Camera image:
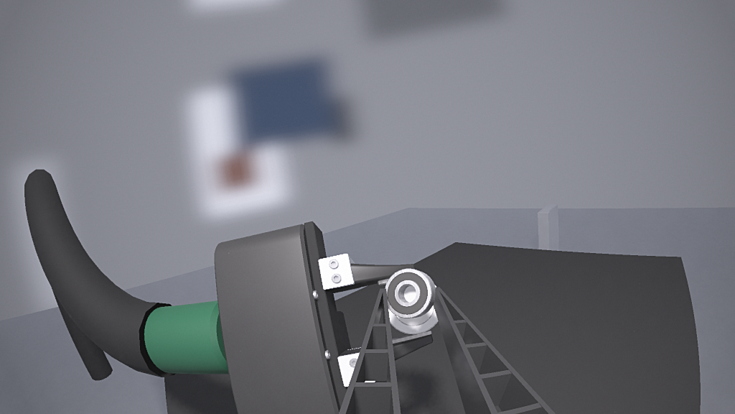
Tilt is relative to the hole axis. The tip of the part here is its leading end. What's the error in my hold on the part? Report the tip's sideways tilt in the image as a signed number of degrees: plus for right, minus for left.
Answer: 18°

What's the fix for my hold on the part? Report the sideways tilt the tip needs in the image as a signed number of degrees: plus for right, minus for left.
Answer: -18°

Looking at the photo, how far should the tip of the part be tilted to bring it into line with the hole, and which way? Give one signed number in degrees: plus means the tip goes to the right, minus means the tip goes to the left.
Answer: -18°

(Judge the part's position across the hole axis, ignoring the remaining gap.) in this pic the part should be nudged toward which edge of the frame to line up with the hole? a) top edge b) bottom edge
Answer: b

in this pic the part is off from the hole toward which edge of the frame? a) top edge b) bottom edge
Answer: a

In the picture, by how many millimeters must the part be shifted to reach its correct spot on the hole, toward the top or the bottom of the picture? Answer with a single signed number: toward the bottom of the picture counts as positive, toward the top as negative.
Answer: +5.2 mm
